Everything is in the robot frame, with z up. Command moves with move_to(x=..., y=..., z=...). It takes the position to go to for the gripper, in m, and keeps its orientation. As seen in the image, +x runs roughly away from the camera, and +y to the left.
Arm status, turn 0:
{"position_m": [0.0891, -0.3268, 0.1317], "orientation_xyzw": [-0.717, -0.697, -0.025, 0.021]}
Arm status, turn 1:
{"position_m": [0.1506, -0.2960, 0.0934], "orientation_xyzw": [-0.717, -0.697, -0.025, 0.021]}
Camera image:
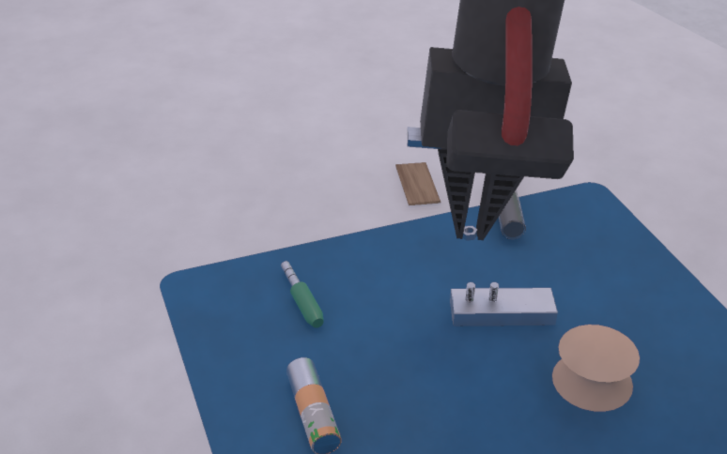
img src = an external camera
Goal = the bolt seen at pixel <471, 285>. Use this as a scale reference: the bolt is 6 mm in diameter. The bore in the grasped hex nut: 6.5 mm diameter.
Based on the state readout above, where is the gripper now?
[0.1506, -0.2960, 0.0934]

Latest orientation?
[-0.717, -0.697, -0.025, 0.021]

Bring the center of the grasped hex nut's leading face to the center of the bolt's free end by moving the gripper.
move_to(x=0.1349, y=-0.2980, z=0.0630)

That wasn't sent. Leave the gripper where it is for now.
move_to(x=0.1506, y=-0.2960, z=0.0934)
